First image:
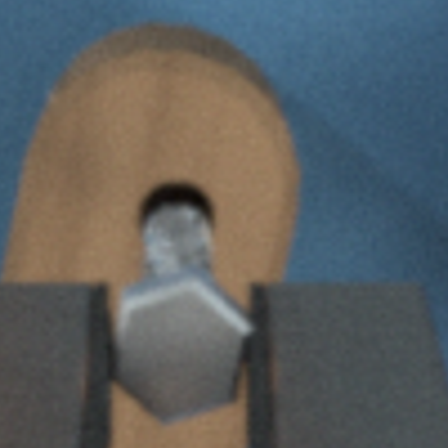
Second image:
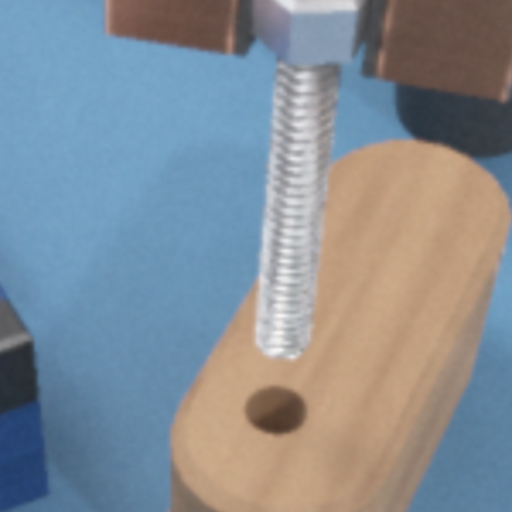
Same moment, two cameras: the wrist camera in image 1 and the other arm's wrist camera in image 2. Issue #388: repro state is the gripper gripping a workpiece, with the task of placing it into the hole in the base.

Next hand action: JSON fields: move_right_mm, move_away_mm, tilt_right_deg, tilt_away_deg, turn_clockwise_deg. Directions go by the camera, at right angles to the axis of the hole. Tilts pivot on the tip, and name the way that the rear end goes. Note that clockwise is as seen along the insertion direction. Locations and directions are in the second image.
{"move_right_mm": 0.1, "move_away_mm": 0.4, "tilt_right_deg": 0, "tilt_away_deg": 0, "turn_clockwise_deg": 0}
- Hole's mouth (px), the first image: (176, 219)
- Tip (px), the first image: (176, 238)
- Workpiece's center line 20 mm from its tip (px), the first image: (177, 295)
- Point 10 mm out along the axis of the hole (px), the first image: (176, 244)
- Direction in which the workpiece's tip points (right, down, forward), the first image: [-0.01, -0.11, 0.99]
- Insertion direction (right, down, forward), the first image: [0.00, -0.11, 0.99]
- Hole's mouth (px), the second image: (276, 410)
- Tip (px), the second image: (282, 340)
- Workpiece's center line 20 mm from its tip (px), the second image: (299, 161)
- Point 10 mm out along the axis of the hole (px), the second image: (283, 336)
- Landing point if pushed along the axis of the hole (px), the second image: (275, 413)
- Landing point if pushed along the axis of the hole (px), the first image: (176, 214)
